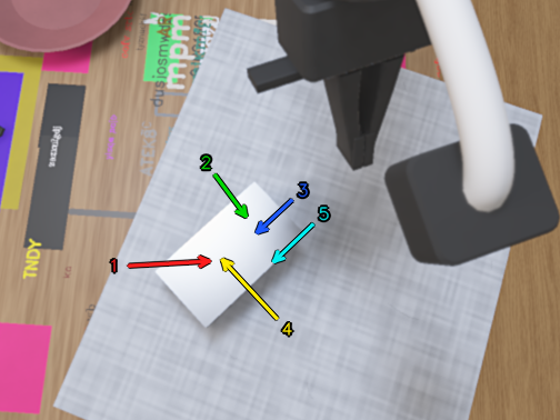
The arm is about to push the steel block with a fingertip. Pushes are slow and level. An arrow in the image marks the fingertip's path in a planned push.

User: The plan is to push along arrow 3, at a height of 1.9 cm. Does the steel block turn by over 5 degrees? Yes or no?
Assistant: No
